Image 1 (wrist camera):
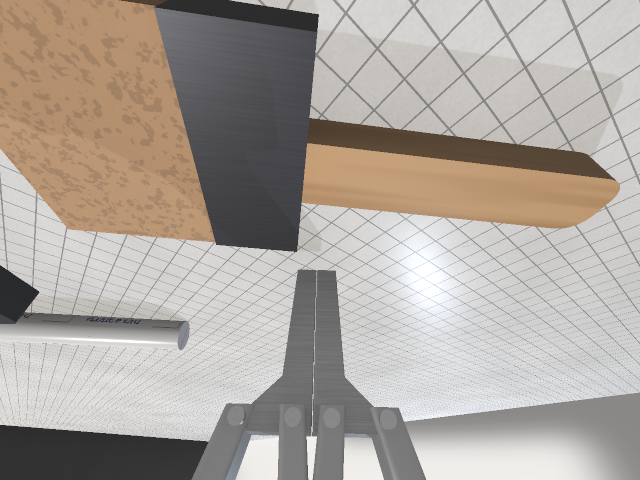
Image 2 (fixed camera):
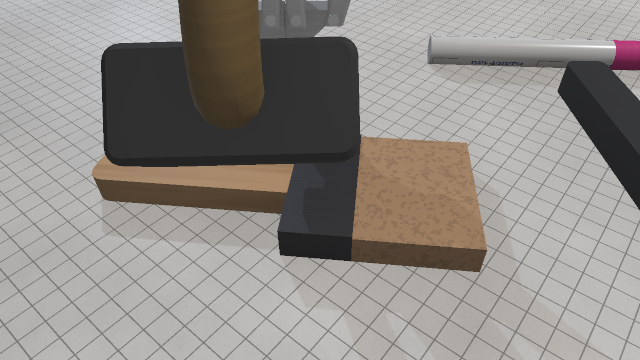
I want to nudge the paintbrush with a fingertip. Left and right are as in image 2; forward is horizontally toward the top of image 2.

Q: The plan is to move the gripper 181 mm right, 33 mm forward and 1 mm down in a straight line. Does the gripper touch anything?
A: Yes.
